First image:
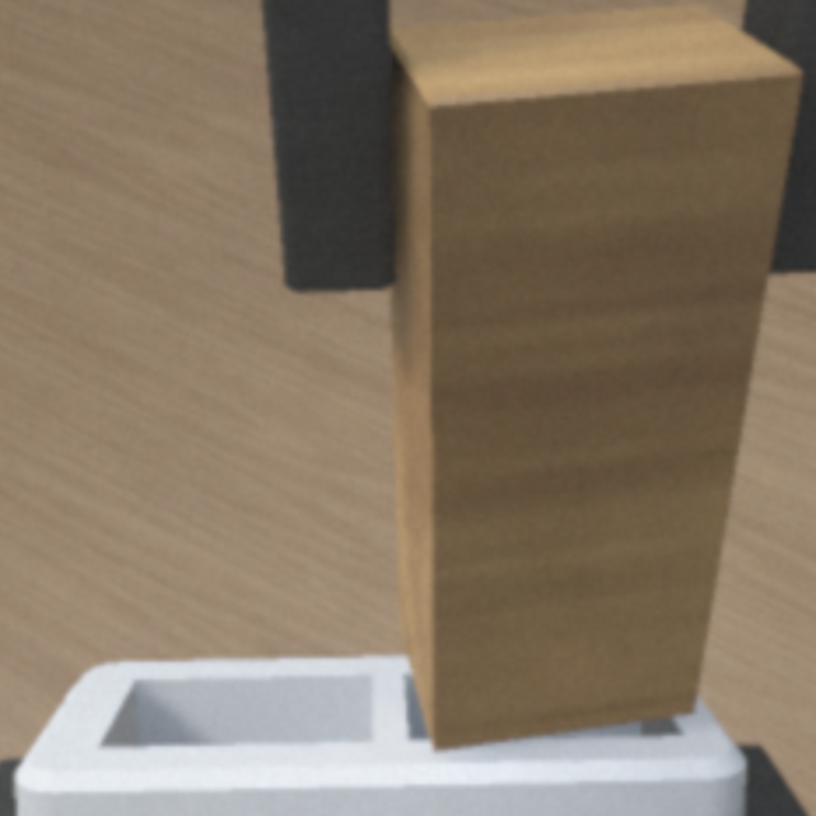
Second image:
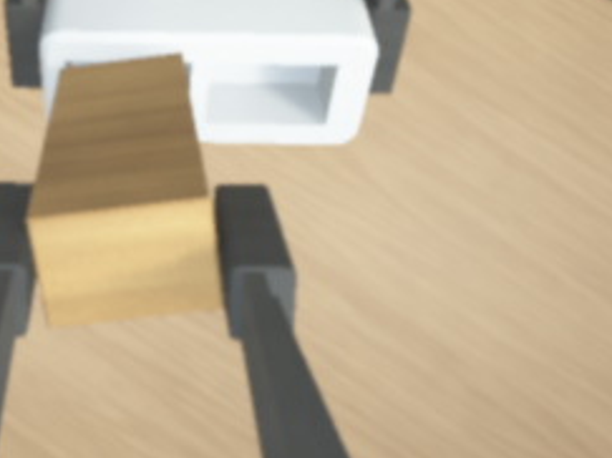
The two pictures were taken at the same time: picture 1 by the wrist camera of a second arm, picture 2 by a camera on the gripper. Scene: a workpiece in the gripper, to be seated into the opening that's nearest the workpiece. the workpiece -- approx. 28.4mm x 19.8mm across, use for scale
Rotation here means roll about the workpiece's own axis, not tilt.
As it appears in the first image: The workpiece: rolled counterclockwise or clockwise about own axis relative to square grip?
Counterclockwise
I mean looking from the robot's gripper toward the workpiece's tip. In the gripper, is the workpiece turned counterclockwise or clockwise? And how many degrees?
Counterclockwise, 8°
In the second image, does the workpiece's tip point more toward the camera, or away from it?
Away
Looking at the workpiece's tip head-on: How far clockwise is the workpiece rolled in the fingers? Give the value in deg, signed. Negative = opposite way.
8
